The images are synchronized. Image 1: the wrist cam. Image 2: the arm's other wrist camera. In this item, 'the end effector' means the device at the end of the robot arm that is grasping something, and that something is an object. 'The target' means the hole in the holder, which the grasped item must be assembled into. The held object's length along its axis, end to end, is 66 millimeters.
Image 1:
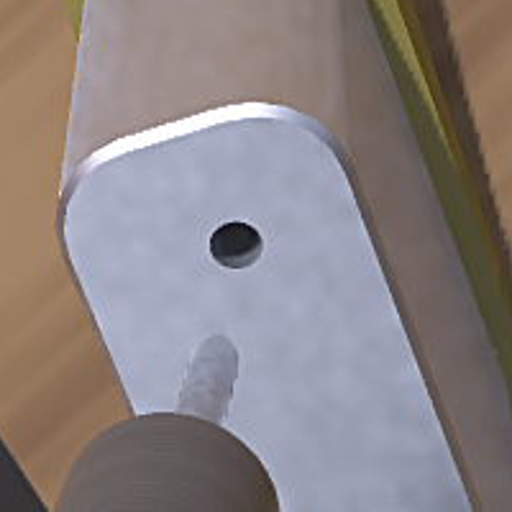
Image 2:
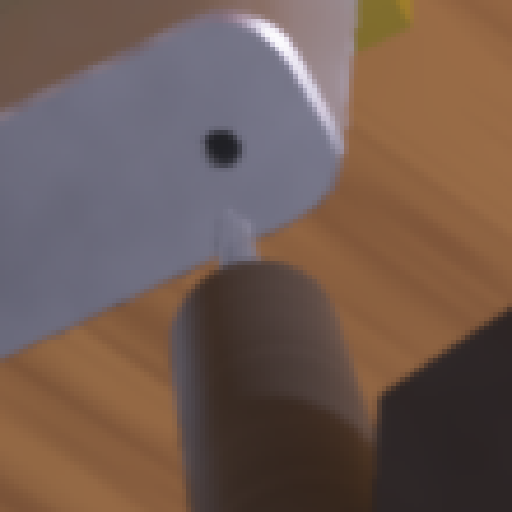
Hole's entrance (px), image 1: (235, 245)
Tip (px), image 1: (222, 334)
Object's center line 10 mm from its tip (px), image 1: (201, 408)
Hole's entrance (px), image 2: (221, 148)
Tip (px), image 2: (228, 214)
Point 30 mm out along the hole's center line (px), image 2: (176, 357)
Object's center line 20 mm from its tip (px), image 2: (252, 326)
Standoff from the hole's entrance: 12.4 mm
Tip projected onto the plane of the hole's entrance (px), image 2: (243, 138)
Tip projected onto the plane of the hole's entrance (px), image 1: (225, 218)

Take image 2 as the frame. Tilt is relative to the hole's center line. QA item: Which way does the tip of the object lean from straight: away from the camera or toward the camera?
The tip leans 8.4° away from the camera.

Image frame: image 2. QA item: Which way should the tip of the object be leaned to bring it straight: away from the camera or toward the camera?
The tip should be leaned 8.4° toward the camera.

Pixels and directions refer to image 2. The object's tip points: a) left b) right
a

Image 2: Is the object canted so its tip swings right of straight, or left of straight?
Left

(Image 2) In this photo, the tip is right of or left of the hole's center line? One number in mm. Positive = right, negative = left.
1.4

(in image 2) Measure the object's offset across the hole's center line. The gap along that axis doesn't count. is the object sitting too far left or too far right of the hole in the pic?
too far right

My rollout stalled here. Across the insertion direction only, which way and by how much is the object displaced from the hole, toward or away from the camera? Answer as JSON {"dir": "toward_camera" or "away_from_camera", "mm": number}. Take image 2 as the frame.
{"dir": "toward_camera", "mm": 1.1}
